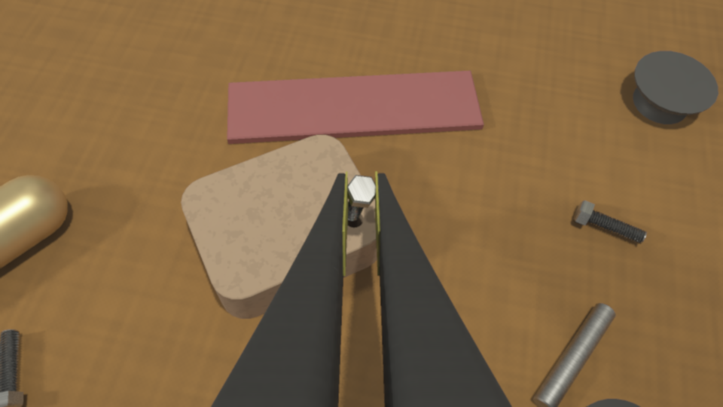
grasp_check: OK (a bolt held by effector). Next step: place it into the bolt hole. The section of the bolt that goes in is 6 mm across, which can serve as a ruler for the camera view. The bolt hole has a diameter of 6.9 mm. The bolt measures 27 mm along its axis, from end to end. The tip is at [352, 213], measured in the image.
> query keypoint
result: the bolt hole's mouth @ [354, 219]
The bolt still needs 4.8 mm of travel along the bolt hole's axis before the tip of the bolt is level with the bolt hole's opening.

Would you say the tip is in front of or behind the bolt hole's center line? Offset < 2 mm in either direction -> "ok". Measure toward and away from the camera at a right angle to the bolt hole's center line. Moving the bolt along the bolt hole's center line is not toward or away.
ok
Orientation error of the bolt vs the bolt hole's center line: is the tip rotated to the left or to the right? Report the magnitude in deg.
left, 7°
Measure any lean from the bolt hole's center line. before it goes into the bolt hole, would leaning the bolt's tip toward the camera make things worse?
no
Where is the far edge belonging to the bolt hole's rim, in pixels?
[354, 211]
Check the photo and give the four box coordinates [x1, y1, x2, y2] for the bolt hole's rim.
[344, 211, 363, 227]
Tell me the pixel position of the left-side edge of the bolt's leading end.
[344, 212]
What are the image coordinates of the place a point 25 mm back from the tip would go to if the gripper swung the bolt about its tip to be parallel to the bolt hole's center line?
[353, 176]
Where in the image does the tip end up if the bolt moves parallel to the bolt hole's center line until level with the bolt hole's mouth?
[351, 219]
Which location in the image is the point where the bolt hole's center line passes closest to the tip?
[354, 213]
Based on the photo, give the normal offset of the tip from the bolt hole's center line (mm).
0.8 mm
